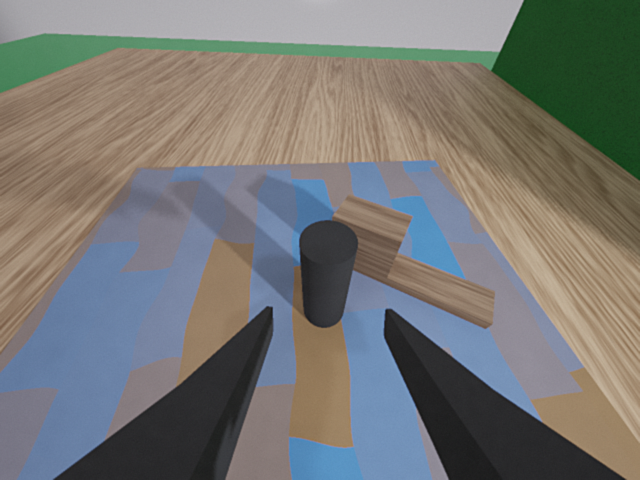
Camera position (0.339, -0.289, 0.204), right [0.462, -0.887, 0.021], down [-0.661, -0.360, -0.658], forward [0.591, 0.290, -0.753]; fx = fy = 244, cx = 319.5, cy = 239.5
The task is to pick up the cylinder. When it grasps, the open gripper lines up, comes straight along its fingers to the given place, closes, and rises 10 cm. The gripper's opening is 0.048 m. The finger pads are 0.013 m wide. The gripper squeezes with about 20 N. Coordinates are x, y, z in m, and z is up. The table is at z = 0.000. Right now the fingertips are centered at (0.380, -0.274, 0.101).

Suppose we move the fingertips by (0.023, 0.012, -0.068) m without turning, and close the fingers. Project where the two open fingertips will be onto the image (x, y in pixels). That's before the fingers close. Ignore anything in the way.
(289, 324) and (356, 325)

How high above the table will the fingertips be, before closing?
0.033 m

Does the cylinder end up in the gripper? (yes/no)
no

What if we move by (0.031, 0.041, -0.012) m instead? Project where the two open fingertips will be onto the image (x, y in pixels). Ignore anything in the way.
(249, 251) and (330, 253)

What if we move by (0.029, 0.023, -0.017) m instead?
(273, 270) and (355, 272)
